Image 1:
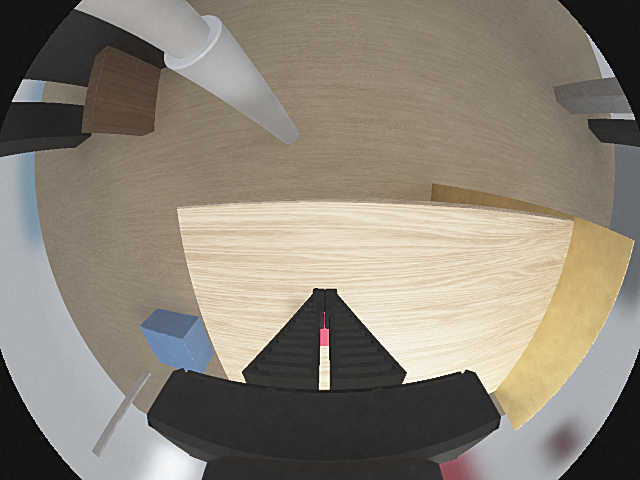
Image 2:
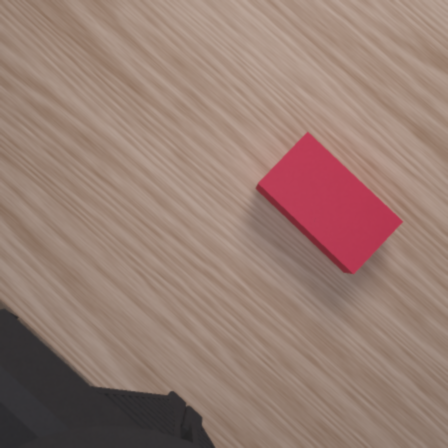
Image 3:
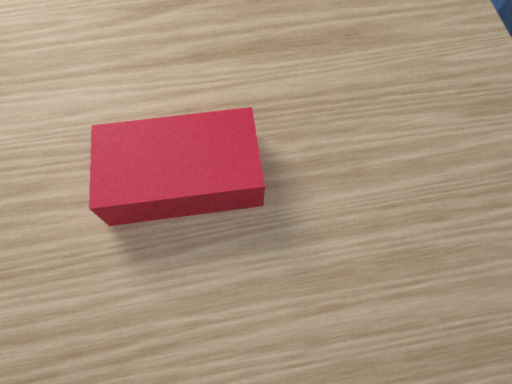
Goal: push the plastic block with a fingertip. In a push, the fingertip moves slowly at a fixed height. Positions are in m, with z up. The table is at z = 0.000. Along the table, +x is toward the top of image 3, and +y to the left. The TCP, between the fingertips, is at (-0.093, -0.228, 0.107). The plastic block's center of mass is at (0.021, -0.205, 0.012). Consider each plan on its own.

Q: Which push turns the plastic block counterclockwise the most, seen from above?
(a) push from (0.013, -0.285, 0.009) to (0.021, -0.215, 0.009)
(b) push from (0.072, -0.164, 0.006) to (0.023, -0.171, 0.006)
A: (b)

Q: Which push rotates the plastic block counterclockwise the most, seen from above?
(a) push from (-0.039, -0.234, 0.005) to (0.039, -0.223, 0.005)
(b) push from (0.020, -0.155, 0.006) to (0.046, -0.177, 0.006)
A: (a)

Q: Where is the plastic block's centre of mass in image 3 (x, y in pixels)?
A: (180, 166)

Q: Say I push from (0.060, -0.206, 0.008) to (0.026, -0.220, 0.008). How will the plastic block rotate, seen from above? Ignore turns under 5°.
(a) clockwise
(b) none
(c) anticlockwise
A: a

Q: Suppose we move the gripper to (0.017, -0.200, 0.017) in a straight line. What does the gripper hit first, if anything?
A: The plastic block

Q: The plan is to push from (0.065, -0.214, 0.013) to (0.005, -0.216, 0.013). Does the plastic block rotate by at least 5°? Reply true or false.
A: true

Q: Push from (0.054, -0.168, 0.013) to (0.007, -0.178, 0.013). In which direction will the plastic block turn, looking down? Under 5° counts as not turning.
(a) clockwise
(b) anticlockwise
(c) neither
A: b

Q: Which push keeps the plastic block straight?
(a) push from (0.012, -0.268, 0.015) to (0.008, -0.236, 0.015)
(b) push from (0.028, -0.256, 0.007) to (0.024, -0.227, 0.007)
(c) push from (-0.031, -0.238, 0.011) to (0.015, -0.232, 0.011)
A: (b)

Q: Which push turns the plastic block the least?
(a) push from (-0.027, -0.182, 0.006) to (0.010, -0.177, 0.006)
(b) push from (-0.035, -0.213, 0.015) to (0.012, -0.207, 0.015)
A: (b)

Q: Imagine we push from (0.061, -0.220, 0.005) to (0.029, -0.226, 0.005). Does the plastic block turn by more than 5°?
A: Yes.
